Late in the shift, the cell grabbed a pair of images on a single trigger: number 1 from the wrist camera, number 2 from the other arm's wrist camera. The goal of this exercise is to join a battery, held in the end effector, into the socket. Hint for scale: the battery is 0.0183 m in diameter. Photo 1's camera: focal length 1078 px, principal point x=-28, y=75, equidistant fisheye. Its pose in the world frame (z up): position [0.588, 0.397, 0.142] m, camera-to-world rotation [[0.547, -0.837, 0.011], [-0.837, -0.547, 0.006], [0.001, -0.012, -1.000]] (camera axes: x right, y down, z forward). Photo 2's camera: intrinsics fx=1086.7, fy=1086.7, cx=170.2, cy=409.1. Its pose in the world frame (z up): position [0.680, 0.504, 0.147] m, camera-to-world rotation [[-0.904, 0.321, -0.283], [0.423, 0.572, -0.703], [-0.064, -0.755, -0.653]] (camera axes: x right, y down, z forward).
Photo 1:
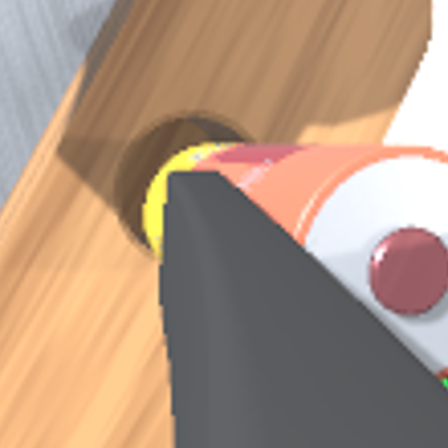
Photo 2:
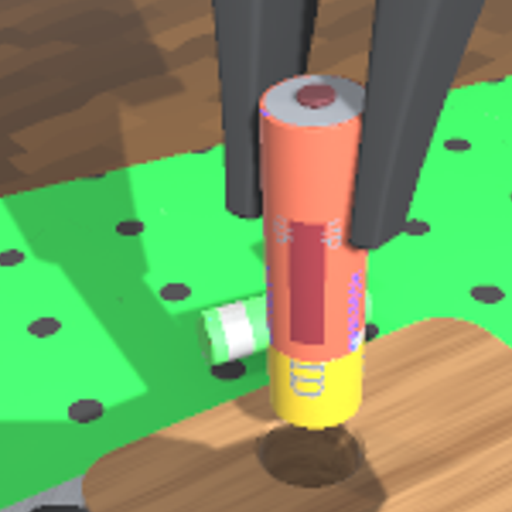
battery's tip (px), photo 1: x=212, y=214
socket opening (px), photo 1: x=193, y=190
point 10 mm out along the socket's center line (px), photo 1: x=208, y=197
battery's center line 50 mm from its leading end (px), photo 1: x=339, y=251
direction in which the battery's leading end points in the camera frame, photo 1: [0.00, 0.06, 1.00]
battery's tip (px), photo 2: x=315, y=397
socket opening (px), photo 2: x=310, y=448
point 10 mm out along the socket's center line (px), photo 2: x=311, y=412
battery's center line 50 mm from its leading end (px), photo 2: x=315, y=181
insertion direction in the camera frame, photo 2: [0.06, 0.76, 0.65]
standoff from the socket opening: 12.3 mm
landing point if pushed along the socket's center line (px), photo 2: x=314, y=442
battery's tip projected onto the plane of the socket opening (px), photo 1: x=193, y=204
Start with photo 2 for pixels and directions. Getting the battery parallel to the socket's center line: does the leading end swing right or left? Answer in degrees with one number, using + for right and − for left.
-1
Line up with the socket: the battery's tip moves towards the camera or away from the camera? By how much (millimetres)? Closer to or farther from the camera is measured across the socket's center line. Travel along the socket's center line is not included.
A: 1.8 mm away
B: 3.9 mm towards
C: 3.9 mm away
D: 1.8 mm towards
D
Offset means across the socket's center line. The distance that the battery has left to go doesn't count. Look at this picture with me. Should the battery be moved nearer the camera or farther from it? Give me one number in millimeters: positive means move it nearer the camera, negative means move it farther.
+1.8 mm
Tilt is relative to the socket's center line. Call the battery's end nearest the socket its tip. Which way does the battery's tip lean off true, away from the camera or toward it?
Away
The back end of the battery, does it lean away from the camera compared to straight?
No
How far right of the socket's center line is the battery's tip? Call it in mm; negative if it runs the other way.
0.8
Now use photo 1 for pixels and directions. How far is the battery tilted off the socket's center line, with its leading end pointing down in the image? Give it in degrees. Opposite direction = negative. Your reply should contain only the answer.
3
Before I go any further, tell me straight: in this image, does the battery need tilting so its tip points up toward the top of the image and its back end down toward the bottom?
Yes
